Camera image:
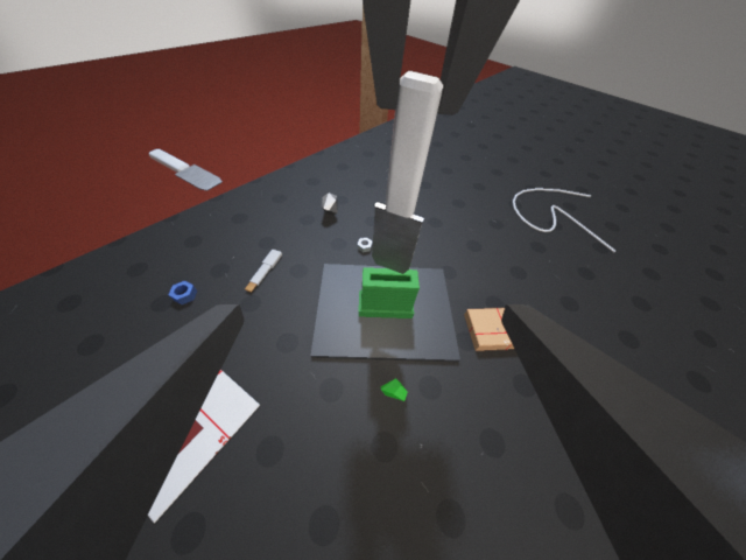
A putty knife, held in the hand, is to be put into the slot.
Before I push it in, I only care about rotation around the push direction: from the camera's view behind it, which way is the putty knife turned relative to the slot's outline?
Clockwise
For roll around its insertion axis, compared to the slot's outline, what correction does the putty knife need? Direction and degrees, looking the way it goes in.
Counterclockwise 22°
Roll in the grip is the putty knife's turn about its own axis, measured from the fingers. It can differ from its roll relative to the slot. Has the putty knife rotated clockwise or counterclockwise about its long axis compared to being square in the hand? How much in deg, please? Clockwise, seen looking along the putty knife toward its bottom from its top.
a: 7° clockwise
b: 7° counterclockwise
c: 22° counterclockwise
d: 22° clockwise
d
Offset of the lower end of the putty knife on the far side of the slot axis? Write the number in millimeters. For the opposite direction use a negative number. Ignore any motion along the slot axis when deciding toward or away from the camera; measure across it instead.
-3
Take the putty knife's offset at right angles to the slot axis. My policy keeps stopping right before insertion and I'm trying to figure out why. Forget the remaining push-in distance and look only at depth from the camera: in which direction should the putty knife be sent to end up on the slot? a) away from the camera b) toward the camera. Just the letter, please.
a
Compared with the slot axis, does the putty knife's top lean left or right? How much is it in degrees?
0°
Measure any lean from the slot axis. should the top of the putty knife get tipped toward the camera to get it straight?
no
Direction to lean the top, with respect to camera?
Away from the camera.
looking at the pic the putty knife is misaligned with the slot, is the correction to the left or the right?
to the right
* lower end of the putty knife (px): x=389, y=268
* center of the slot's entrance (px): x=390, y=277
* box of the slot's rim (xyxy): [370, 273, 411, 281]
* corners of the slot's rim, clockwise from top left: x=370, y=273, x=410, y=275, x=411, y=281, x=370, y=279
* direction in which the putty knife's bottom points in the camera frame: [-0.04, 0.53, 0.85]
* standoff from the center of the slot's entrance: 13 mm
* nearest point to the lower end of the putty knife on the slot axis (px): x=392, y=266
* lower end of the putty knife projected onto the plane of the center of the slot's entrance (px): x=387, y=279
